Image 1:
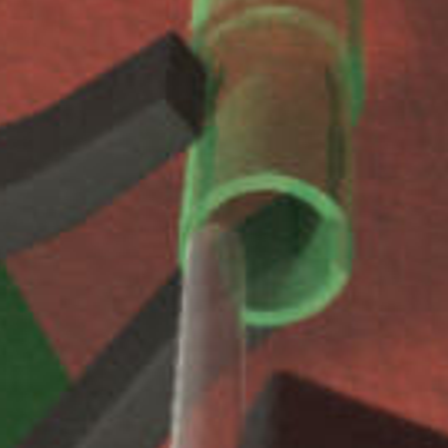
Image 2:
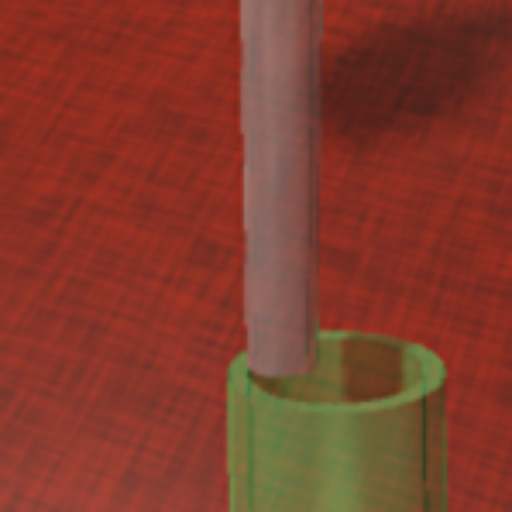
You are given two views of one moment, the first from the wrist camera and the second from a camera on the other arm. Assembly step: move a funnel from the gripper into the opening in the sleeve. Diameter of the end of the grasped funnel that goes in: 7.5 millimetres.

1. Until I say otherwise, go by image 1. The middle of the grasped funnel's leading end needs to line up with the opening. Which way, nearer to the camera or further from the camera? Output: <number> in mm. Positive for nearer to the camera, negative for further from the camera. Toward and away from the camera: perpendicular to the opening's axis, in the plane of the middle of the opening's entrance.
-1.2
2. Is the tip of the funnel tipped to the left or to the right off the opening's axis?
left
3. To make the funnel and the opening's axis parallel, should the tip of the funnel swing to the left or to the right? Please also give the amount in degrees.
right, 1.8°
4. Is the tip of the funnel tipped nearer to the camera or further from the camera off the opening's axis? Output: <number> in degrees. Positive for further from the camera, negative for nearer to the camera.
0.8
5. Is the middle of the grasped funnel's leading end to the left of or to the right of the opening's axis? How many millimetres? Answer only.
left, 5.4 mm
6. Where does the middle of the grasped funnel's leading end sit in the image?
(215, 248)
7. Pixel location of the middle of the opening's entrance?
(265, 252)
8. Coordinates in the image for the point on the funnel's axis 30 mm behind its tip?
(209, 421)
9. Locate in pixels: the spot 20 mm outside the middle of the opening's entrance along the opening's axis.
(259, 364)
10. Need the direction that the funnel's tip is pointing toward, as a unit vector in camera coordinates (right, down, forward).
[0.05, -0.72, 0.70]
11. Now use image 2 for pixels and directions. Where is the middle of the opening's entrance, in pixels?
(336, 368)
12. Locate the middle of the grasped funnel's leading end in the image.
(282, 364)
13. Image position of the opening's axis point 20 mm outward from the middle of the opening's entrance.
(332, 137)
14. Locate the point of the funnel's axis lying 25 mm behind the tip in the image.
(281, 65)
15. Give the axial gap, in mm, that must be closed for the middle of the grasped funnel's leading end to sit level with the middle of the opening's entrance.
1.7 mm
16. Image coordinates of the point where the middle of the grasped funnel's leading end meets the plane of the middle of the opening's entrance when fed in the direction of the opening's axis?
(283, 384)
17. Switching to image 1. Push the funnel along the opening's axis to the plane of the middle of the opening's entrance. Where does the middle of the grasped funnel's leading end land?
(215, 239)
